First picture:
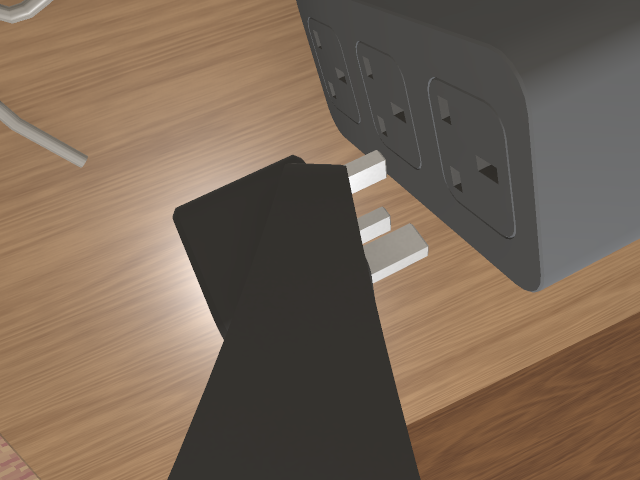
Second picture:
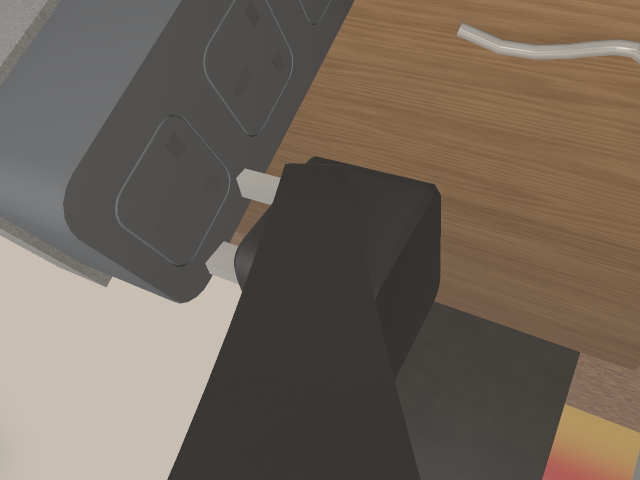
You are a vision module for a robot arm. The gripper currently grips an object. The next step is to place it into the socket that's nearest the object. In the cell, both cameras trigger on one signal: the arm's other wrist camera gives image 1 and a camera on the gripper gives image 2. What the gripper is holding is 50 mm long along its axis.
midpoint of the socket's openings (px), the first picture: x=470, y=158
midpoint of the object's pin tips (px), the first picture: x=404, y=217
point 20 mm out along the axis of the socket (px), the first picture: x=403, y=190
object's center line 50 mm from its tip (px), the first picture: x=219, y=307
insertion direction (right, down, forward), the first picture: [0.89, -0.43, 0.14]
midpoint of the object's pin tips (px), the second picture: x=232, y=236
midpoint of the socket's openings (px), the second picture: x=179, y=194
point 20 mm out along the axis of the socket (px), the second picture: x=235, y=212
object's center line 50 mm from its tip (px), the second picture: x=410, y=295
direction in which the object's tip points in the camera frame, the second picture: [-0.86, -0.27, 0.43]
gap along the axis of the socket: 24.1 mm
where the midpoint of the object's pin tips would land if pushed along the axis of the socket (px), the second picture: x=162, y=214
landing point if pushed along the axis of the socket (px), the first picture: x=488, y=176
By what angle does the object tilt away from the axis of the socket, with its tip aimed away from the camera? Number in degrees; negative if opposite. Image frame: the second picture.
0
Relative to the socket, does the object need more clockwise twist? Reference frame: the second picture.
No.
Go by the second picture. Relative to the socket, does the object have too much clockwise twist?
Yes.
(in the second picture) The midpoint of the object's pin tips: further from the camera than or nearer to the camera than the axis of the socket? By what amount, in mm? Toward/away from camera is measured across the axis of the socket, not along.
nearer, 4.2 mm
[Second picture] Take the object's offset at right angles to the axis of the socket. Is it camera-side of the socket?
Yes.
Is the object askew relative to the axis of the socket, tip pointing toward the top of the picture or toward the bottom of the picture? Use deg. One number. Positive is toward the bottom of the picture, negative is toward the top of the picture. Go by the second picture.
0
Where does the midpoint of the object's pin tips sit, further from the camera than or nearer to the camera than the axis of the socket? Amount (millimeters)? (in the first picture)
nearer, 4.8 mm
